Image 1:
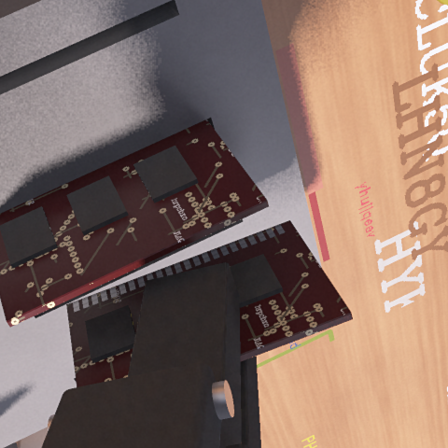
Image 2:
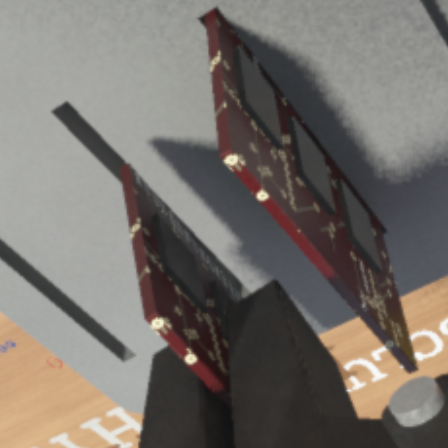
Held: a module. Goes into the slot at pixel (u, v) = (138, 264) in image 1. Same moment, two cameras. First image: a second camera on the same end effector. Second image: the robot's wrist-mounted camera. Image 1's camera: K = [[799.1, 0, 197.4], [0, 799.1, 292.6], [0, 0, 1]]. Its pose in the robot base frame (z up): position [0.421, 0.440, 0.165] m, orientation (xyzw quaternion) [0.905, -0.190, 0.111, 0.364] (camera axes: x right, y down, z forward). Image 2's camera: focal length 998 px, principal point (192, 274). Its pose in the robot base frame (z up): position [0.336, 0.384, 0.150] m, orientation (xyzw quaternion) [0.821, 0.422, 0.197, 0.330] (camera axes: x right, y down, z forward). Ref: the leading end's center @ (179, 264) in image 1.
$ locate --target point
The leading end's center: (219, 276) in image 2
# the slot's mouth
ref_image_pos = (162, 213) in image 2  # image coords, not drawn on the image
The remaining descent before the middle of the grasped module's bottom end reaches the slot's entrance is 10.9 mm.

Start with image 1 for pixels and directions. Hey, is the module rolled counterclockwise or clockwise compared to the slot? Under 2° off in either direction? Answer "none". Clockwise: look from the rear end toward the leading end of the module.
none
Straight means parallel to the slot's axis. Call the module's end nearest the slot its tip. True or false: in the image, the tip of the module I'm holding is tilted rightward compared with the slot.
True
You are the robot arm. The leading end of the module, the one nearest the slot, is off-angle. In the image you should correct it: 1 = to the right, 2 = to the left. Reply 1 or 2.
2
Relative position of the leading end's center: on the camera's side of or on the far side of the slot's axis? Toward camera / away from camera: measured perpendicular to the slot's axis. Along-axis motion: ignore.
camera's side
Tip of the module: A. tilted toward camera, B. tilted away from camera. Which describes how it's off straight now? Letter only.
B
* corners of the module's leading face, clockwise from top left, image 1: (68, 303), (287, 220), (289, 226), (71, 309)
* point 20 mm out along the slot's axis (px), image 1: (166, 323)
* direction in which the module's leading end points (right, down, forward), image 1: [-0.20, -0.52, 0.83]
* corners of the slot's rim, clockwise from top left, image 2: (50, 111), (67, 100), (255, 297), (240, 304)
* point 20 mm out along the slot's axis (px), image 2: (166, 306)
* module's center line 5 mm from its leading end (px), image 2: (224, 296)
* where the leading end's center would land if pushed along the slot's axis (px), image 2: (214, 227)
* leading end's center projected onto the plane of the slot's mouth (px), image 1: (162, 234)
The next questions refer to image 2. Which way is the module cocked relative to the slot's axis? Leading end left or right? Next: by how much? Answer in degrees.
left, 6°
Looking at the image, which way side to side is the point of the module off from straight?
Left
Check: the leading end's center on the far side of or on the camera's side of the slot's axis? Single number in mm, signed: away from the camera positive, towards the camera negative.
3.9
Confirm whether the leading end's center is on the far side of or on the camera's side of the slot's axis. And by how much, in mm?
far side, 3.9 mm
